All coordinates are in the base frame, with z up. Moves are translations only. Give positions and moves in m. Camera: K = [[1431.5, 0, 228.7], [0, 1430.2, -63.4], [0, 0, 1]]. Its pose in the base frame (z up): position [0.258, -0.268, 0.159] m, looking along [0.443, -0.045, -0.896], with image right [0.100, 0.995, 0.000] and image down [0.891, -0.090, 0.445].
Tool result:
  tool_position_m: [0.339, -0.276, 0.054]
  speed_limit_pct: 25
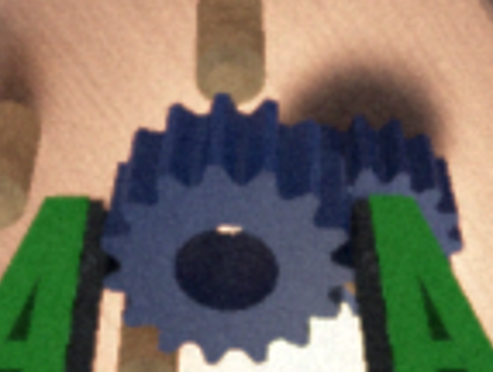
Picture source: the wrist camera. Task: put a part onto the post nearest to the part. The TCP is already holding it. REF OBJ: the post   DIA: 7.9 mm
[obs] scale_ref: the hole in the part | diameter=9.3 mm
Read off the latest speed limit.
25%
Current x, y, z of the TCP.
[0.339, -0.276, 0.054]
